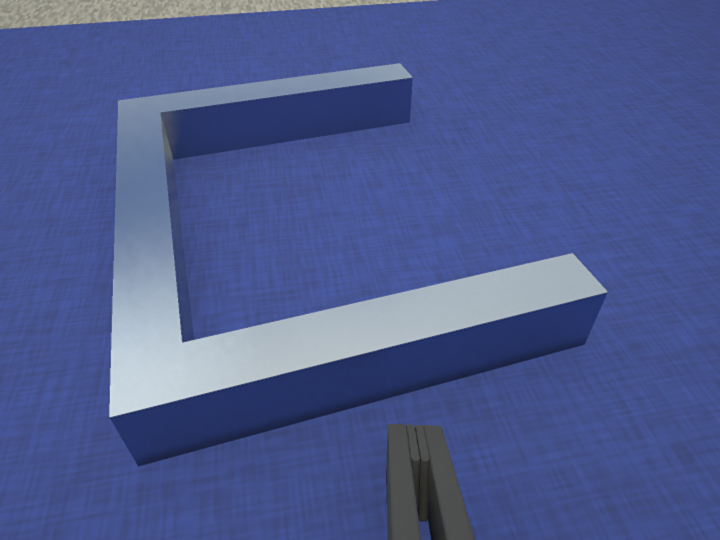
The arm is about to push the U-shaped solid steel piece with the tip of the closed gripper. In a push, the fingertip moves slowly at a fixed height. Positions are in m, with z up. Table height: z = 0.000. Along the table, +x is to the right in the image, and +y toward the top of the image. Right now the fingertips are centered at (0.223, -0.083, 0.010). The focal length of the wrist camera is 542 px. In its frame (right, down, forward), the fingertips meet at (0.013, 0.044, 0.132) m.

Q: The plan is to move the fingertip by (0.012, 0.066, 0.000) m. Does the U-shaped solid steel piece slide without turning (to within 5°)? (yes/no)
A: no

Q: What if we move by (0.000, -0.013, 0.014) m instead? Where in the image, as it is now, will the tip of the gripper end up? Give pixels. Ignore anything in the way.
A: (422, 477)
